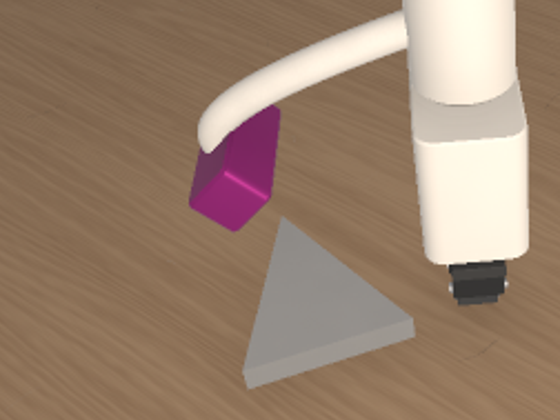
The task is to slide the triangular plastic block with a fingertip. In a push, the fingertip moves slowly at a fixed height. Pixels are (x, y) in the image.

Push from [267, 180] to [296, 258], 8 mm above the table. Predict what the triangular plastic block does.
It slides along with almost no turn.
